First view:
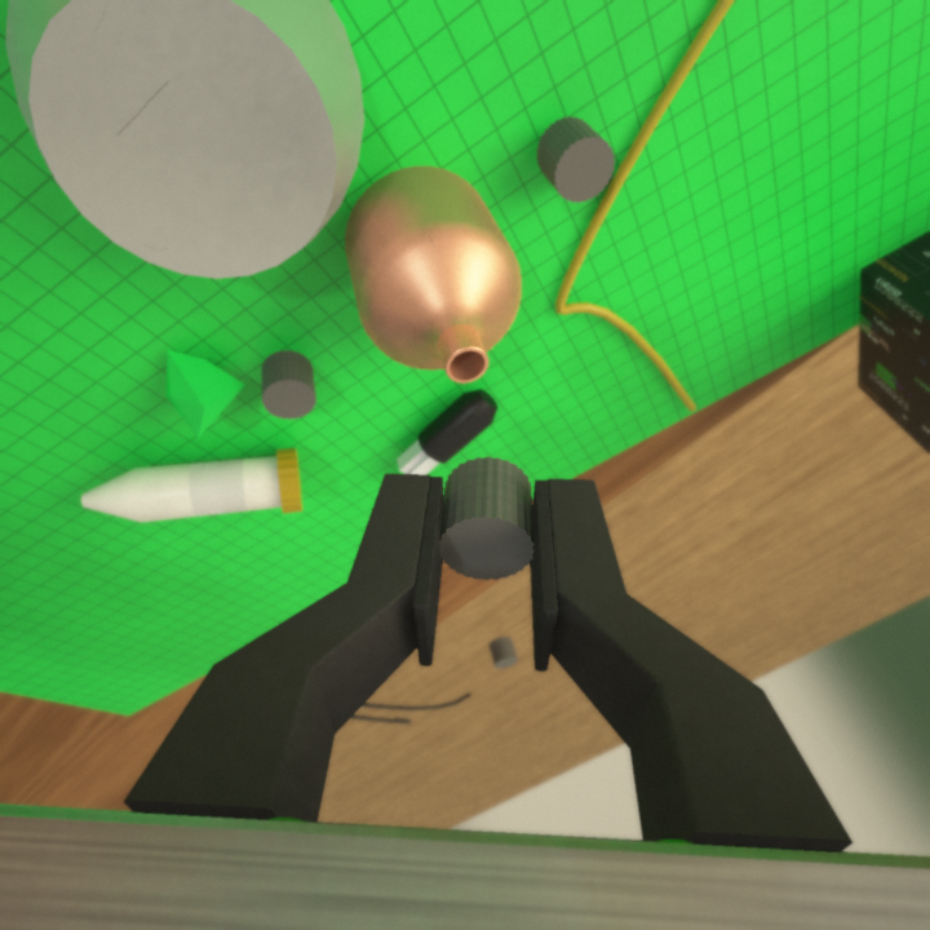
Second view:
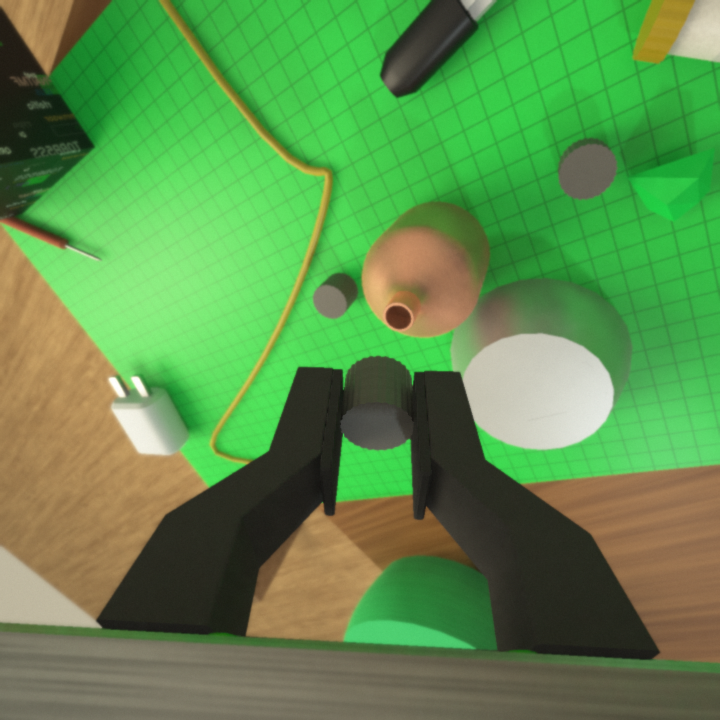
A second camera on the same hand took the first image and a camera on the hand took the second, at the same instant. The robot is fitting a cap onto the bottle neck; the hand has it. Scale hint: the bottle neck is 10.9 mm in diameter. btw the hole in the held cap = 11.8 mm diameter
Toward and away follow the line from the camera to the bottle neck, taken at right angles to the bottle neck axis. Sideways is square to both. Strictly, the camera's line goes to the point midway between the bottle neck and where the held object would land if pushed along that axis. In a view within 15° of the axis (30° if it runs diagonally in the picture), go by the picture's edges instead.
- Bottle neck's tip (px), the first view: (467, 365)
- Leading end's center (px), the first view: (488, 489)
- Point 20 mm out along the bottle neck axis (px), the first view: (489, 421)
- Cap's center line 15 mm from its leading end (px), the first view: (486, 546)
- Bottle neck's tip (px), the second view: (398, 317)
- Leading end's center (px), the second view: (378, 380)
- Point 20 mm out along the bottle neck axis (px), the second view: (380, 347)
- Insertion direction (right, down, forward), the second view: [0.34, -0.52, 0.79]
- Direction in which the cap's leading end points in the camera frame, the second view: [0.05, -0.66, 0.75]
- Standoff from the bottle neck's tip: 37.7 mm
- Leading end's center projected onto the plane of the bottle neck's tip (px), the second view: (413, 317)
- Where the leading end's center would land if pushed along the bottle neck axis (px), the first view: (447, 372)
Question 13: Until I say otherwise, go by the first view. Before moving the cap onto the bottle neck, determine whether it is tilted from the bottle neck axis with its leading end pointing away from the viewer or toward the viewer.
Away
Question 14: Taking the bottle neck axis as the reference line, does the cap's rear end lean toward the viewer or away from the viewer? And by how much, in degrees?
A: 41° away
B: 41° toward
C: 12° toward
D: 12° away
C
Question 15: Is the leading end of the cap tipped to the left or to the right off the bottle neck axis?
Right
